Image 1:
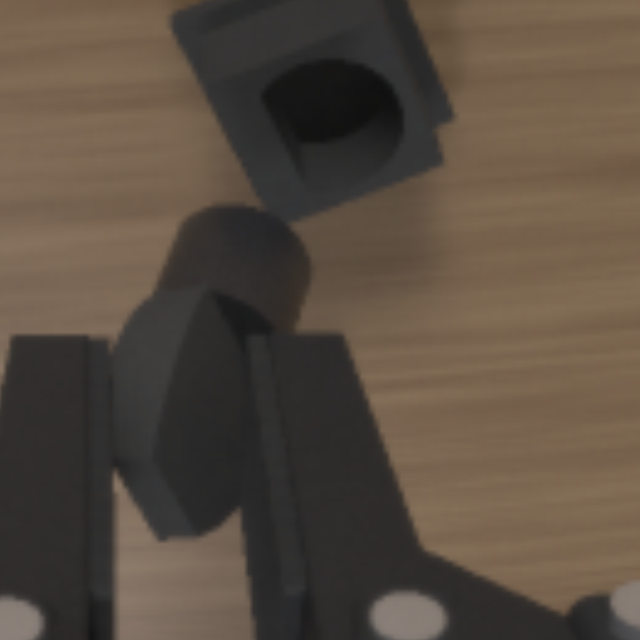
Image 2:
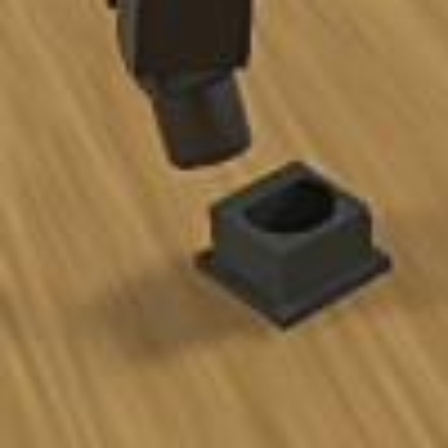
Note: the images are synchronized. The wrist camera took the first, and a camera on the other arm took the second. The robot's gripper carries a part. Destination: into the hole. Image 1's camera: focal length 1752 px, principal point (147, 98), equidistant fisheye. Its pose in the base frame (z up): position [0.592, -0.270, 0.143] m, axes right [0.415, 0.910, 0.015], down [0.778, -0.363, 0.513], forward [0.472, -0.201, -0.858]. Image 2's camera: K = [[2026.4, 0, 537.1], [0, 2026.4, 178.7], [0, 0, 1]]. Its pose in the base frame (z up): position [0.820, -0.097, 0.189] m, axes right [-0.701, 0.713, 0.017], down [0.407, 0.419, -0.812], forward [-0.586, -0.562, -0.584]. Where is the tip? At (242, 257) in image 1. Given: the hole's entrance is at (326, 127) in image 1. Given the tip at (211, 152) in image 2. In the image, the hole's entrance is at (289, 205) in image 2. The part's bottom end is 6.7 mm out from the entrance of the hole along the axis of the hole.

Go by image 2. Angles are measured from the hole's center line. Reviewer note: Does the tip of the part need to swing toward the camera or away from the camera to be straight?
The tip needs to swing 15° away from the camera.

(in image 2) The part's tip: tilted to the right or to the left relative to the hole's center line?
right

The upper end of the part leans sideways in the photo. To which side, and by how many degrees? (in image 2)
Left, 10°

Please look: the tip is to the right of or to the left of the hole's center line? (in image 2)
left

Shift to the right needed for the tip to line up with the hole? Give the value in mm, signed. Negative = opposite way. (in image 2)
+10.7

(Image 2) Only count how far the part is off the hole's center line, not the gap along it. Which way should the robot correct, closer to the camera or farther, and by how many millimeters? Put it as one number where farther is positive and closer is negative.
-5.6 mm

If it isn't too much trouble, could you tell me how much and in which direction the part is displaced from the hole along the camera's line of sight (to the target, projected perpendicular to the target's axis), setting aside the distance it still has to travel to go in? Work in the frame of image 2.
5.6 mm away from the camera

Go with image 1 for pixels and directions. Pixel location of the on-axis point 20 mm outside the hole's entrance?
(352, 259)

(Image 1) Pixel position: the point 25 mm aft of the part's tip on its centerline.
(166, 466)

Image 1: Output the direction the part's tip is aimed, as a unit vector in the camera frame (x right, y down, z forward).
[0.27, -0.59, 0.76]

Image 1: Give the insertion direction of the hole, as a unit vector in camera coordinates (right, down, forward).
[-0.02, -0.51, 0.86]

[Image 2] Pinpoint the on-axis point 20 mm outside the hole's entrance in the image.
(281, 91)

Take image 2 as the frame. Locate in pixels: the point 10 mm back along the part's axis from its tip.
(193, 88)

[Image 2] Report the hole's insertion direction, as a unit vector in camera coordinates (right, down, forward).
[-0.02, 0.81, 0.58]

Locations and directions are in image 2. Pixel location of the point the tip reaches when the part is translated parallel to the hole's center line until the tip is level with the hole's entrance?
(214, 189)

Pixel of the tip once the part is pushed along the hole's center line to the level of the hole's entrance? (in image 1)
(238, 214)

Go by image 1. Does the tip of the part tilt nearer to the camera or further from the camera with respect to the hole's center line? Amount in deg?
nearer, 4°

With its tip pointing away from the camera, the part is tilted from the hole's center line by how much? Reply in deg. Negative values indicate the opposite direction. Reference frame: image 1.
-4
